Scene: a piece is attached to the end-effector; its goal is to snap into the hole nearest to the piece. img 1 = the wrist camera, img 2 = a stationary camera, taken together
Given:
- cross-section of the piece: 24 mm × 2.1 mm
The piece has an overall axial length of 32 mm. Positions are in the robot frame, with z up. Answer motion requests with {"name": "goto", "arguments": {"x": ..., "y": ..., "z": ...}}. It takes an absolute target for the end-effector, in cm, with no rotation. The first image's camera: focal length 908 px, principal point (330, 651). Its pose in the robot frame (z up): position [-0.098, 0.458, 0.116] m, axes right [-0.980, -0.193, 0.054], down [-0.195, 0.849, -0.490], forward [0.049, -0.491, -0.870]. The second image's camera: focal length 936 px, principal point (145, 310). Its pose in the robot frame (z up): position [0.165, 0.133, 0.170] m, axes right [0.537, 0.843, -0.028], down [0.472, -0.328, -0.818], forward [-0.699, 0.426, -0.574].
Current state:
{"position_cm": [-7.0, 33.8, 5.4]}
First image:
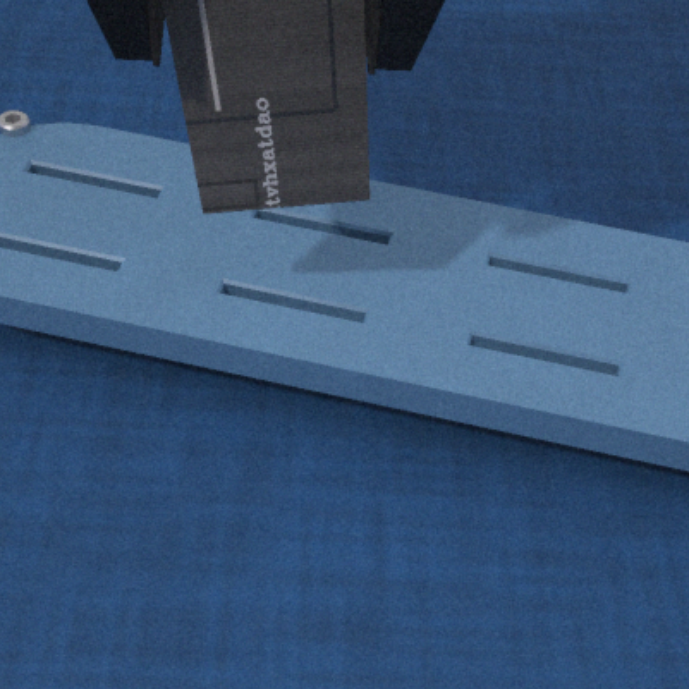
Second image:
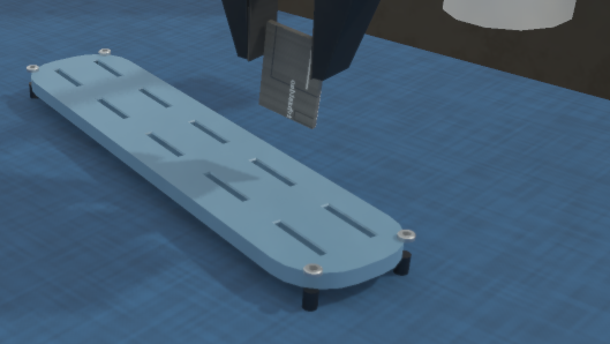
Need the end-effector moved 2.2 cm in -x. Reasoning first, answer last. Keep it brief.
Now at [-7.0, 33.8, 5.4]
Move by [-2.2, 0.0, 0.0]
x: -7.0 - 2.2 = -9.2
y: 33.8 + 0.0 = 33.8
z: 5.4 + 0.0 = 5.4
So: {"name": "goto", "arguments": {"x": -9.2, "y": 33.8, "z": 5.4}}
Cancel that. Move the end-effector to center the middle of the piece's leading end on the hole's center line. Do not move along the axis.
{"name": "goto", "arguments": {"x": -7.0, "y": 33.3, "z": 5.4}}
